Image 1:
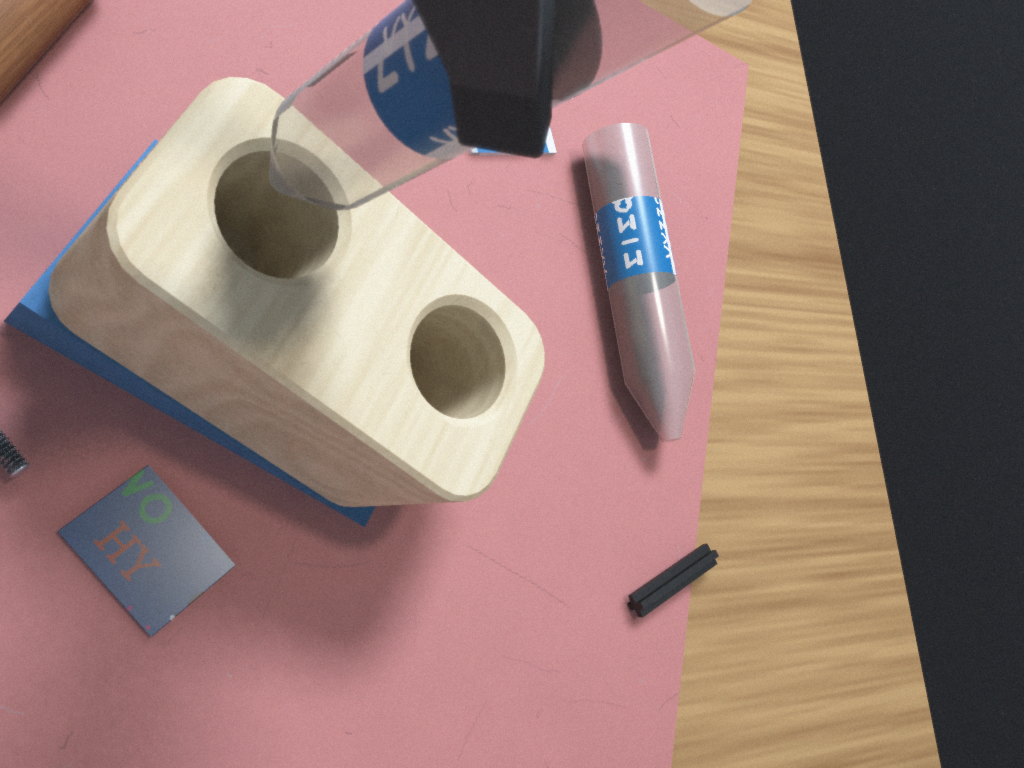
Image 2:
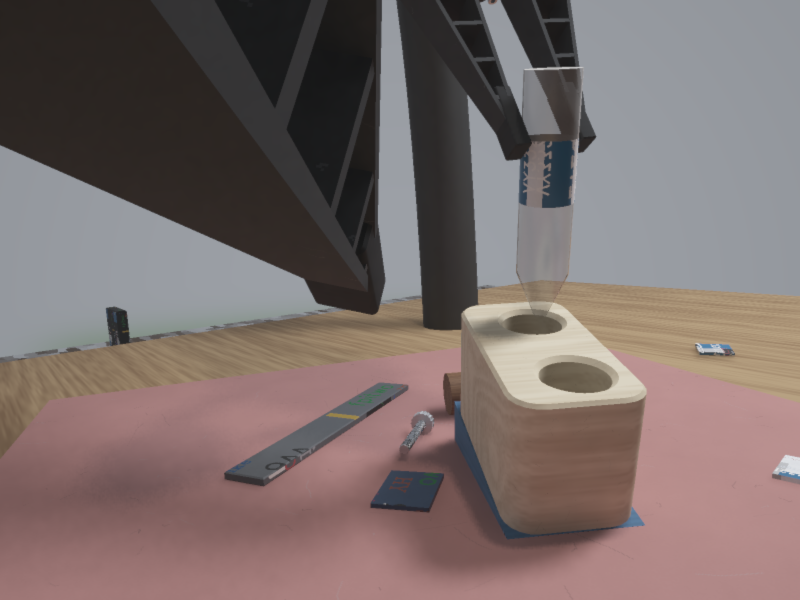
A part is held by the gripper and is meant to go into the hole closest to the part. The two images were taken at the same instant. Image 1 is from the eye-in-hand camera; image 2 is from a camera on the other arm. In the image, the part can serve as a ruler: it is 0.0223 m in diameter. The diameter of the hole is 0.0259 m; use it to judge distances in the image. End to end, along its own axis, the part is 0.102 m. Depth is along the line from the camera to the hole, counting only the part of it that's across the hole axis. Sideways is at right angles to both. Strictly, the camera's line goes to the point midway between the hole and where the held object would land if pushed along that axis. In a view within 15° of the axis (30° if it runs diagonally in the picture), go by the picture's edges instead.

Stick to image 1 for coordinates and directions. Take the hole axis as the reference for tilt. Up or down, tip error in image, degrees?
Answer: Up 2°

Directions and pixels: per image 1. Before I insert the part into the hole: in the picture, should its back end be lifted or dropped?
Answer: Lifted

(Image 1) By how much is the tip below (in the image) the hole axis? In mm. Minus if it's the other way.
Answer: -5

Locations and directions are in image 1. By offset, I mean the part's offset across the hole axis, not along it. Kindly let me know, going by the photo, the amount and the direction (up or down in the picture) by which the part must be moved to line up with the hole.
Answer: Down, 5 mm
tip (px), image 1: (282, 179)
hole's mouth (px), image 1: (283, 211)
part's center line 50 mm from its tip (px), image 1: (424, 88)
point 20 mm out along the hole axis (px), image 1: (329, 179)
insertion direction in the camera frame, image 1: [-0.62, 0.13, 0.78]
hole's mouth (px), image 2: (532, 321)
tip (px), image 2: (539, 314)
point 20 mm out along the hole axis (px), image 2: (534, 277)
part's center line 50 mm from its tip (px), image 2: (545, 204)
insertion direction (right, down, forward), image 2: [0.03, 0.94, 0.35]
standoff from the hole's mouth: 1 mm
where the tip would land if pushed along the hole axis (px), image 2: (539, 317)
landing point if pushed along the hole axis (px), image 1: (279, 181)
